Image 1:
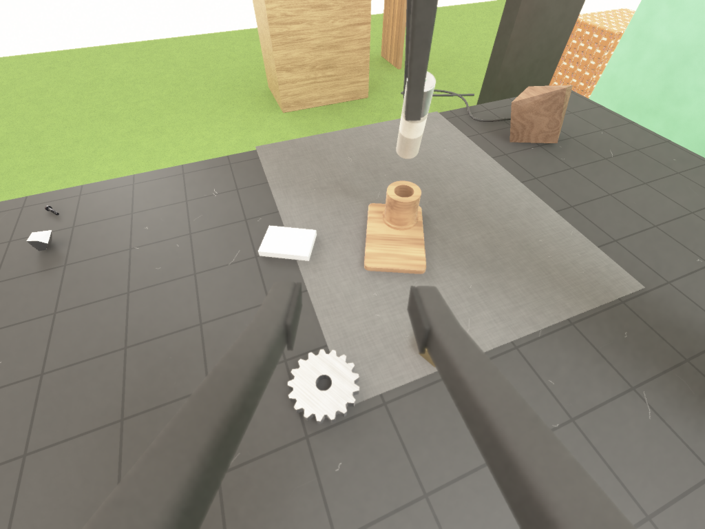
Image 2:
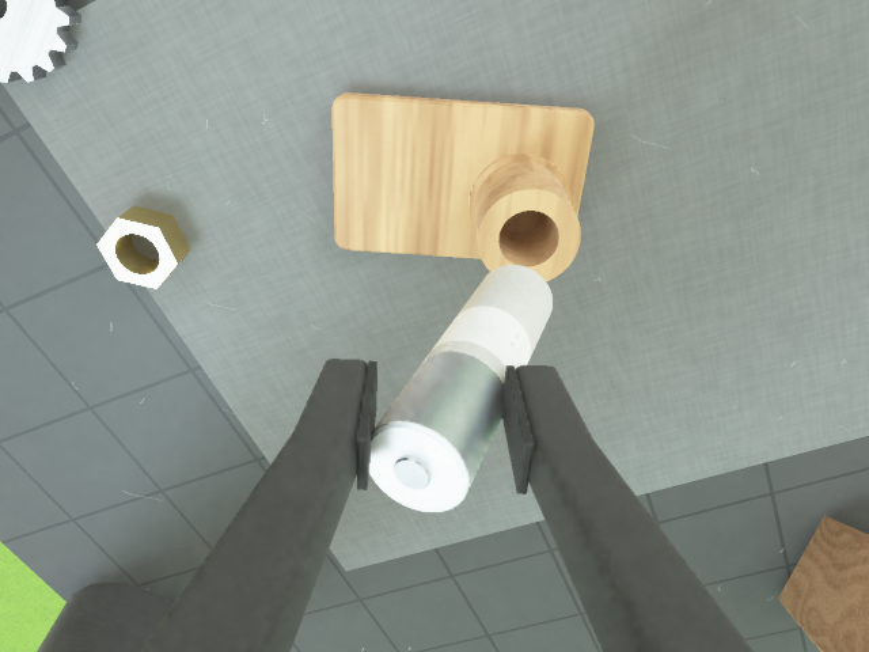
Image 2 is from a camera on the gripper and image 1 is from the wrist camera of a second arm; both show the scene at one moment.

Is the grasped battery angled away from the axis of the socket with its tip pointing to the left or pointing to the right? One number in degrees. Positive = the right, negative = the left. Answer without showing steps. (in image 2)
18

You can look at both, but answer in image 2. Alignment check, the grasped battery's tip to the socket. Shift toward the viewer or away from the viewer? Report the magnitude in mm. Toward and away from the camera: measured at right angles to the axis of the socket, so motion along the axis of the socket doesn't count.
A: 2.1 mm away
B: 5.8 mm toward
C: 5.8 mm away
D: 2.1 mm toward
C

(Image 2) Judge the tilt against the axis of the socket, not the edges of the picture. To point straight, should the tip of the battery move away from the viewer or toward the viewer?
toward

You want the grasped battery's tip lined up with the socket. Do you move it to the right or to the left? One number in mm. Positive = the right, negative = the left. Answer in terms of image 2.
7.0

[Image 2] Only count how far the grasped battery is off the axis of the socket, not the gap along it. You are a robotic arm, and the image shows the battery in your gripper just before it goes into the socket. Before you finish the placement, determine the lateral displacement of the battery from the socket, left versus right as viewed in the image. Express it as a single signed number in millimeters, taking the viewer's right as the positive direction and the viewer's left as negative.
-7.0 mm
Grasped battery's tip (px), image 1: (407, 150)
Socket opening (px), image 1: (404, 191)
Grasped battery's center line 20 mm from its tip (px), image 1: (410, 132)
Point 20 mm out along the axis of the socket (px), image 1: (406, 172)
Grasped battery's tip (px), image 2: (516, 298)
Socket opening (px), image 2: (528, 239)
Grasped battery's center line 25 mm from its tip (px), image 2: (486, 348)
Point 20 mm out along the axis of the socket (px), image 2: (536, 265)
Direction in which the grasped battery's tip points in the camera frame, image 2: [0.36, -0.46, 0.81]
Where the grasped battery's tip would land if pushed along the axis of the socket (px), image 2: (502, 228)
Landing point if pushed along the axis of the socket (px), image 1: (400, 196)
